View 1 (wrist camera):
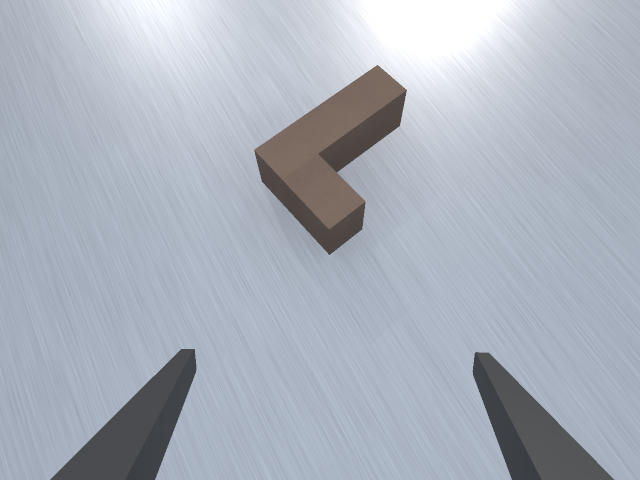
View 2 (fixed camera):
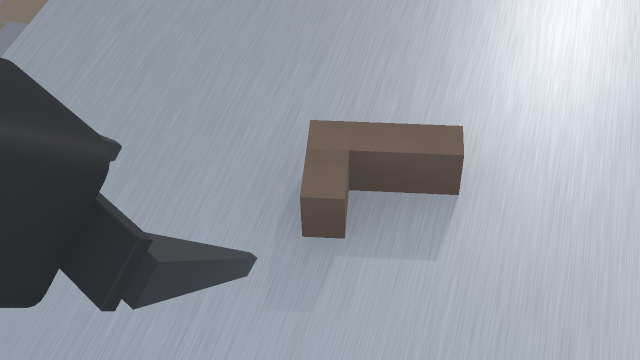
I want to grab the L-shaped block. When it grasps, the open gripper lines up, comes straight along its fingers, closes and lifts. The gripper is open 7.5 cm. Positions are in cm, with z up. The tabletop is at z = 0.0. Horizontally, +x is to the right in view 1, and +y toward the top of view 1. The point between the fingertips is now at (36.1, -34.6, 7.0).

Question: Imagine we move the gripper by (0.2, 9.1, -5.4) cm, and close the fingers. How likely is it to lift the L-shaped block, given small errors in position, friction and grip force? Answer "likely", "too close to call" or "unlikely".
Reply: likely

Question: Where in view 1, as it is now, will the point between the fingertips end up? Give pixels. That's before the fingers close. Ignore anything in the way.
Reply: (336, 174)

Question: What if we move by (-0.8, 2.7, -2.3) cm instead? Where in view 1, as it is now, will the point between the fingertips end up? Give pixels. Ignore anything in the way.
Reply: (309, 291)

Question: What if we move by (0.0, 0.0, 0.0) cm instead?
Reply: (333, 360)

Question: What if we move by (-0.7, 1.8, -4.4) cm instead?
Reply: (312, 334)

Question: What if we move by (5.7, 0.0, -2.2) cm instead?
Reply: (521, 373)

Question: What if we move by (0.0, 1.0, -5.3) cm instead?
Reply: (333, 360)

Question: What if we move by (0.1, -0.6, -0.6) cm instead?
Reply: (339, 385)

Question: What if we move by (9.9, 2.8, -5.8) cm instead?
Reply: (585, 316)
